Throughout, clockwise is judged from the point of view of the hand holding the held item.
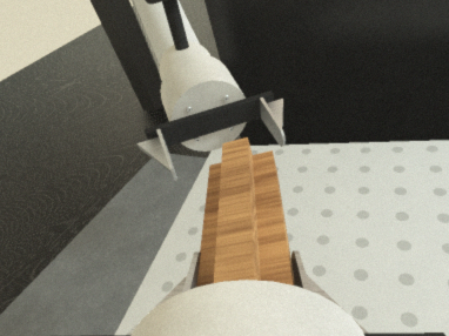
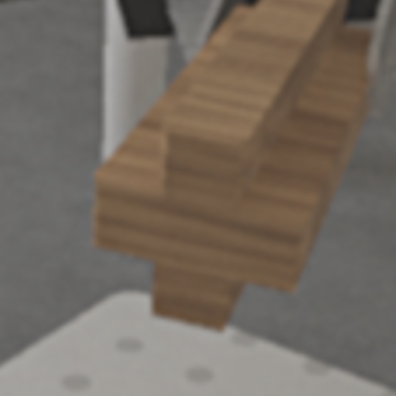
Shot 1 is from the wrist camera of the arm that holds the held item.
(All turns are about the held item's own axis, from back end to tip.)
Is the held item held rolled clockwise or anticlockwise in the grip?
Anticlockwise

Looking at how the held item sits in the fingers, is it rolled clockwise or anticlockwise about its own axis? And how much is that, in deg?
Anticlockwise, 14°
